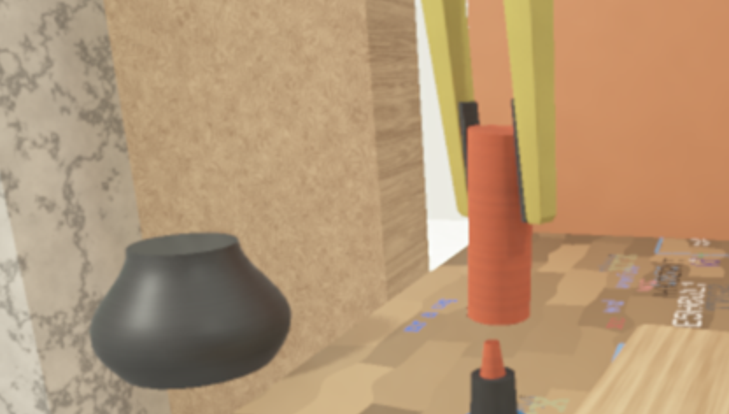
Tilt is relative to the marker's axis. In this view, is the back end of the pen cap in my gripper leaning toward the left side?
No
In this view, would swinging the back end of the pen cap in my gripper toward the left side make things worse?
No
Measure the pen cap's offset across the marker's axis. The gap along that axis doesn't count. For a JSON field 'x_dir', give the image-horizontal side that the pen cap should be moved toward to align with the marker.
left
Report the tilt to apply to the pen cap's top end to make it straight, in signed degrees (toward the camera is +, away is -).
-3°
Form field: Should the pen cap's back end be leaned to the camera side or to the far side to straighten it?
The back end should be leaned 3° to the far side.
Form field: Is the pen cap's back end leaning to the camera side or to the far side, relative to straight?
The back end leans 3° to the camera side.
